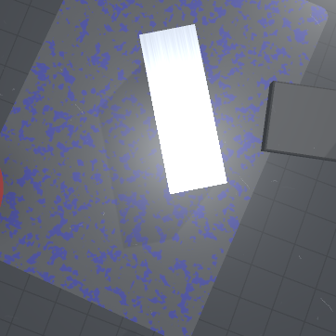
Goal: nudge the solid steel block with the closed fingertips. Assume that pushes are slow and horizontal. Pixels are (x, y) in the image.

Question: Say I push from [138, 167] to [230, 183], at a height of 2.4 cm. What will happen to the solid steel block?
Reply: It slides, and turns counterclockwise by about 40° (seen from above).
